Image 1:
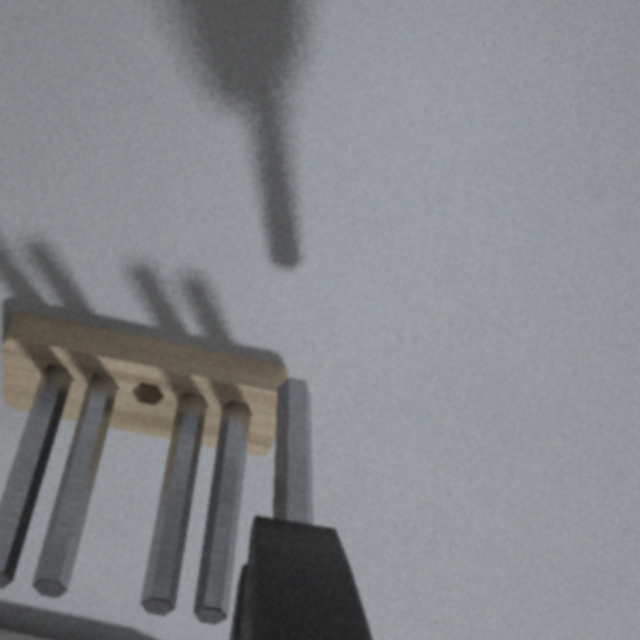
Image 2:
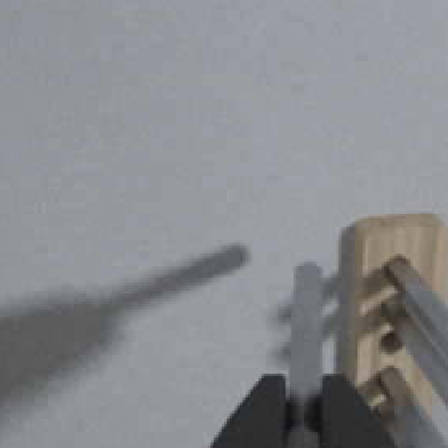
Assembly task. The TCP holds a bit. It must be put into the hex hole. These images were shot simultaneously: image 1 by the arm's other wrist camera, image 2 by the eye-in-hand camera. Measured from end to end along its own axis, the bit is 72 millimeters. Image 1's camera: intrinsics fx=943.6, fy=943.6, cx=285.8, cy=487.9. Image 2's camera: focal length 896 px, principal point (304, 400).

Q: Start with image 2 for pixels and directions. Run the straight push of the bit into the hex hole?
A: No. Tilt the bit's rear end 14° right, pivoting on its leading end. Shift the bit 30 mm right and 33 mm toward the bottom of the picture. Then guide it straight in.
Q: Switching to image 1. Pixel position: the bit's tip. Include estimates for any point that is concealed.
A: (294, 390)
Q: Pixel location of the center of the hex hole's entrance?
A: (148, 394)
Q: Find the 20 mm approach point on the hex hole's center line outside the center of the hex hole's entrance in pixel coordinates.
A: (135, 451)
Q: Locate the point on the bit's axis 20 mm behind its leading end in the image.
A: (293, 438)
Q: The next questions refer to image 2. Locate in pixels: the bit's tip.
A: (308, 274)
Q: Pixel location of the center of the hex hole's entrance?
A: (391, 343)
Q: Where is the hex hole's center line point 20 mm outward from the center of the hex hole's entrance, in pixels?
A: (413, 377)
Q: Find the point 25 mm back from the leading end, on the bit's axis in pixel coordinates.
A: (307, 320)
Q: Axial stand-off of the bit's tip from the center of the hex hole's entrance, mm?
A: 20 mm
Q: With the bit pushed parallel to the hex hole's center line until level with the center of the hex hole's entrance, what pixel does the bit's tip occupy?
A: (291, 244)
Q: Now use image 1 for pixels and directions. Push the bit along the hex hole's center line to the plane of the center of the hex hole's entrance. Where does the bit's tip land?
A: (298, 333)
